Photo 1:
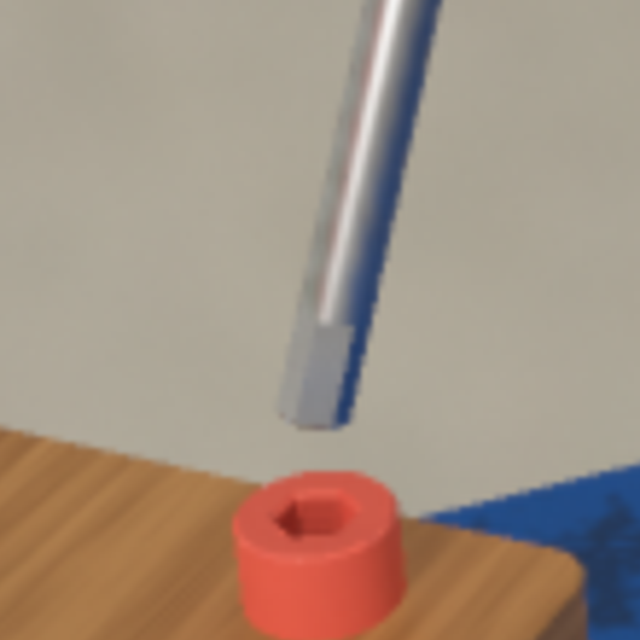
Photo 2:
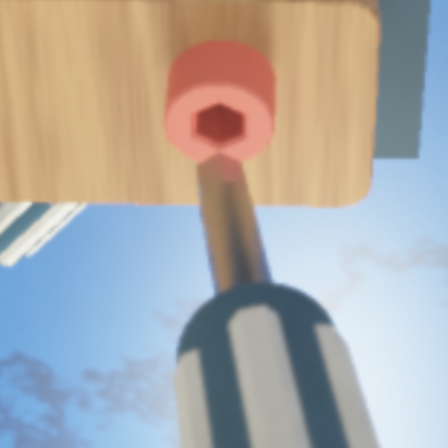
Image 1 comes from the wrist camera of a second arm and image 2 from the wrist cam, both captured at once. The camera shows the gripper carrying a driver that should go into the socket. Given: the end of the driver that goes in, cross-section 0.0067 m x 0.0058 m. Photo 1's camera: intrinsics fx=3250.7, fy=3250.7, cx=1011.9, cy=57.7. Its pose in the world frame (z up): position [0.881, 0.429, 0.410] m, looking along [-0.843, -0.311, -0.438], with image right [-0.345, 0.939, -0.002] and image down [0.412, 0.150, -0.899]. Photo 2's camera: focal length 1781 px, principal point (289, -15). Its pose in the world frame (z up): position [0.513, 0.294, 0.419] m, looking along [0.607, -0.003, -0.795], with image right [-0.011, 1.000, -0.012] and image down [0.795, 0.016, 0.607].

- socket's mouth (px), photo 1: (315, 512)
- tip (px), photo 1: (312, 420)
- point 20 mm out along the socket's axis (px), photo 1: (293, 322)
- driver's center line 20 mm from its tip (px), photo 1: (358, 207)
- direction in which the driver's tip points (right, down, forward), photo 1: [-0.24, 0.96, 0.16]
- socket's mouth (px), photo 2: (219, 126)
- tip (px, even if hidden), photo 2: (219, 174)
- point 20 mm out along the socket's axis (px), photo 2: (212, 234)
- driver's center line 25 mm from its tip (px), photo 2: (238, 261)
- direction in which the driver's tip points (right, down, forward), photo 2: [-0.12, -0.30, 0.95]
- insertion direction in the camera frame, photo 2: [0.01, -0.61, 0.79]
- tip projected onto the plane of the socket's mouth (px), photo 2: (222, 123)
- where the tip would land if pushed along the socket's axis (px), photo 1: (322, 510)

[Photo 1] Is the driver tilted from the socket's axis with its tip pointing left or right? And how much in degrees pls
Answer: 17° left

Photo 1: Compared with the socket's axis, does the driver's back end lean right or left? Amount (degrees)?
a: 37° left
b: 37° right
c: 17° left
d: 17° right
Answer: d

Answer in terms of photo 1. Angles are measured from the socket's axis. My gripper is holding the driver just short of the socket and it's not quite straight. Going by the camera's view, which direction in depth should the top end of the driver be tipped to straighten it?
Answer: Toward the camera

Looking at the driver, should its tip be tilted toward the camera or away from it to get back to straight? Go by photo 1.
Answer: away
